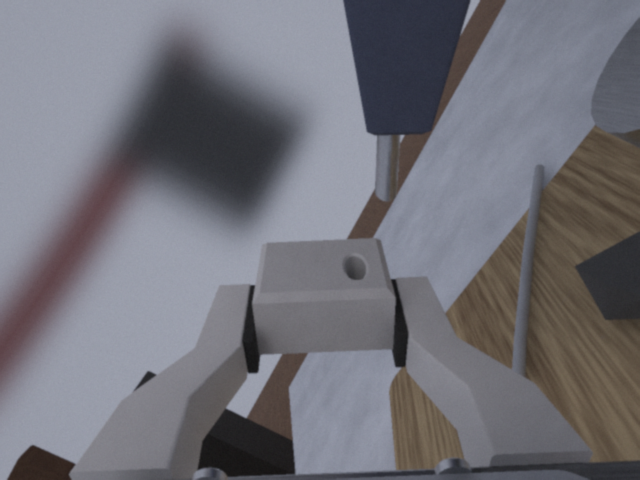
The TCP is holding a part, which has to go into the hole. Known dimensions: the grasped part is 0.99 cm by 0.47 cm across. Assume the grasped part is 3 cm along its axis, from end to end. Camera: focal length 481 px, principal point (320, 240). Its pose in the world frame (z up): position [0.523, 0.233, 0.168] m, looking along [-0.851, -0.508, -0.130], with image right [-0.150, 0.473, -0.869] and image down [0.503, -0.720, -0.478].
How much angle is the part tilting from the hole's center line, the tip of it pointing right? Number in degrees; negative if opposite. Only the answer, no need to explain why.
-1
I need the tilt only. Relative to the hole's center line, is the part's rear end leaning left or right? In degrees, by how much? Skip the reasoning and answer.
1° right
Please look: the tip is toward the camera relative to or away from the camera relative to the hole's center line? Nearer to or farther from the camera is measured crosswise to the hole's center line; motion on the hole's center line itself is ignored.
Away
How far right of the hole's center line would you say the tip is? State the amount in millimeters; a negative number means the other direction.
6
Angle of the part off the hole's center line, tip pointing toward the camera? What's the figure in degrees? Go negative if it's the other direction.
1
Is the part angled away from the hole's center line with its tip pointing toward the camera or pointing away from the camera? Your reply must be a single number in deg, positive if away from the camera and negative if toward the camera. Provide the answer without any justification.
-1
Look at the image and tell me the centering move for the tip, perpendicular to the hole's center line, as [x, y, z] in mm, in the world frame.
[4.5, -3.2, 5.3]
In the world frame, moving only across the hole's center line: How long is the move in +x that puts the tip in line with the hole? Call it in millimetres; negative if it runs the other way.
5
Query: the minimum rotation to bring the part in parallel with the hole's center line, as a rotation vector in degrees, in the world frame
[1, 0, -1]
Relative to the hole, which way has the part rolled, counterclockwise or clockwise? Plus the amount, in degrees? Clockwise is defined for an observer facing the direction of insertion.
3° clockwise
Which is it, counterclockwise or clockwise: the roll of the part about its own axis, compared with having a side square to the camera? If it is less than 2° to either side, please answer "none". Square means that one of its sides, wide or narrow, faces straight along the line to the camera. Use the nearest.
Counterclockwise
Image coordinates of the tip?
(385, 191)
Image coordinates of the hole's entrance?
(355, 266)
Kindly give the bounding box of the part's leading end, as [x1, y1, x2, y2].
[374, 182, 396, 201]
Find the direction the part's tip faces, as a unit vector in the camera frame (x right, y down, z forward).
[0.02, 0.87, 0.49]
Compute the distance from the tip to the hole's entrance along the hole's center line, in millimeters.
17
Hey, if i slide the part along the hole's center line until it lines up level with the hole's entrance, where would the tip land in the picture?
(383, 256)
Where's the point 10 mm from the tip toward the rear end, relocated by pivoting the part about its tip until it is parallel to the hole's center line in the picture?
(387, 147)
